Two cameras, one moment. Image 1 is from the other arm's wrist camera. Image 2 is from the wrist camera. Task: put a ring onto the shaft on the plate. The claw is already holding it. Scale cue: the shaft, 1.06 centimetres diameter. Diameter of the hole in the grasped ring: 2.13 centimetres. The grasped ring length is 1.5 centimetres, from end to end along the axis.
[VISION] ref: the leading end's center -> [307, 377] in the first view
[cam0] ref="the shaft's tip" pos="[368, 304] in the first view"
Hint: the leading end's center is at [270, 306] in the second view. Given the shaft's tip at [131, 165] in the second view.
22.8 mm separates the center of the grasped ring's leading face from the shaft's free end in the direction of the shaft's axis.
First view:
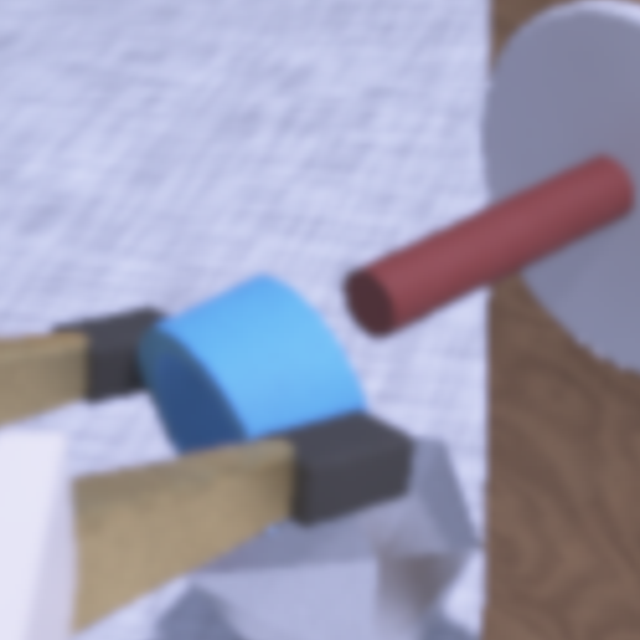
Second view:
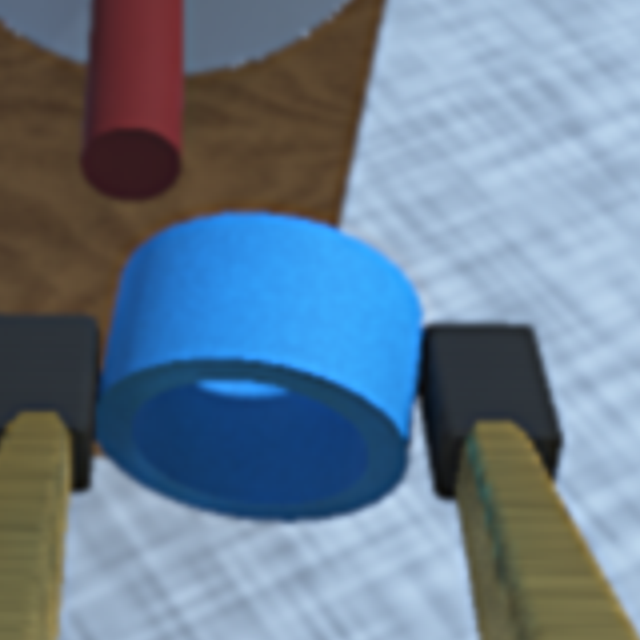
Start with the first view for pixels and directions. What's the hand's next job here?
Tilt the ring's rear end 11° toward the camera, pivoting on its leading end. Move the ring 4.9 mm up in the image and 13.2 mm away from the camera. Then slide it straight on.
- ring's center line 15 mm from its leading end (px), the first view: [205, 432]
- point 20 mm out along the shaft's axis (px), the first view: [255, 359]
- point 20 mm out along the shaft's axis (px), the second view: [125, 308]
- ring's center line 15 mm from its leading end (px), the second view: [249, 443]
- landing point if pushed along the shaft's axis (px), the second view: [264, 141]
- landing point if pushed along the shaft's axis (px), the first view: [438, 311]

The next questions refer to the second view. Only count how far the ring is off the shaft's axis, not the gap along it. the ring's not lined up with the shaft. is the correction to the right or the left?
to the left

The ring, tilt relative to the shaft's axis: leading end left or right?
right
